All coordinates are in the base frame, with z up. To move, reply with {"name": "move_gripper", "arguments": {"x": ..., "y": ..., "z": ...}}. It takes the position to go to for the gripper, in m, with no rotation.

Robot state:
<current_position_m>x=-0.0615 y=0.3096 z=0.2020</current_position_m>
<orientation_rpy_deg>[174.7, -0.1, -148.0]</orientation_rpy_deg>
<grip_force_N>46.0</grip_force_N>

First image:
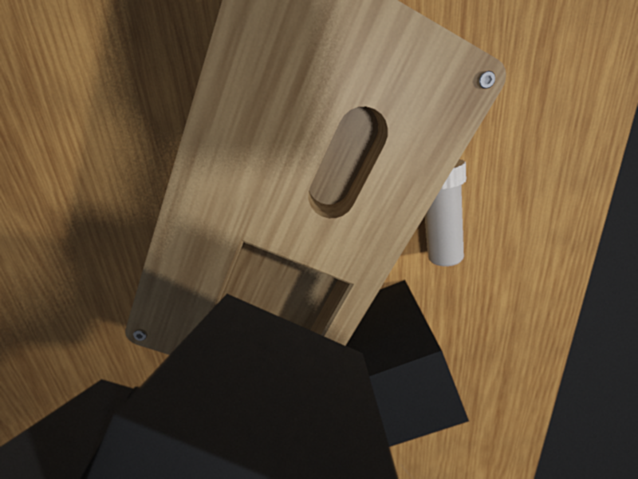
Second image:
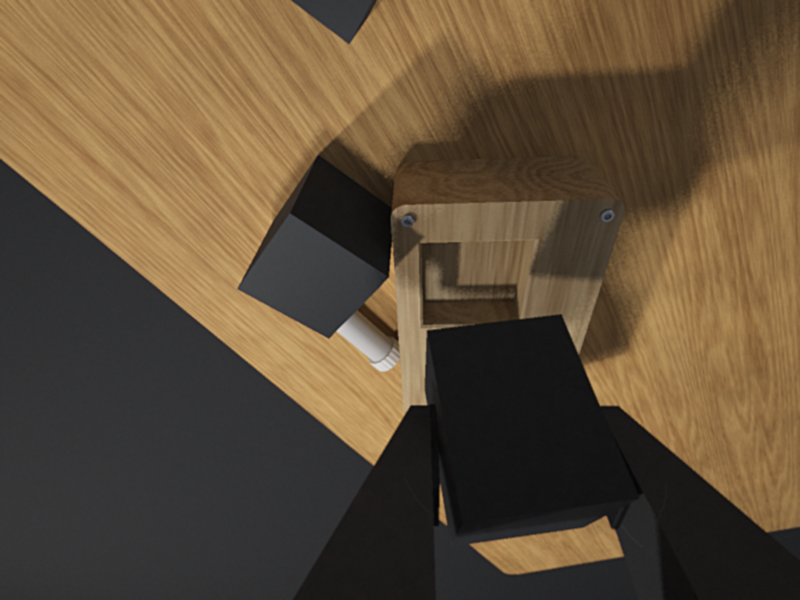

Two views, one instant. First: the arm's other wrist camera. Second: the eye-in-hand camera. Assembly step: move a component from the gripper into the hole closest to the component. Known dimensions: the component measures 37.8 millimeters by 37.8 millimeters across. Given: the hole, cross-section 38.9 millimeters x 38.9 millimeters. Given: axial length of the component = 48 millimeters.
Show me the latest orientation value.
[174.7, -0.1, -148.0]
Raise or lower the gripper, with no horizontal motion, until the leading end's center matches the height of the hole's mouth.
{"name": "move_gripper", "arguments": {"x": -0.0615, "y": 0.3096, "z": 0.1678}}
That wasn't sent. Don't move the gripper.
{"name": "move_gripper", "arguments": {"x": -0.0615, "y": 0.3096, "z": 0.2020}}
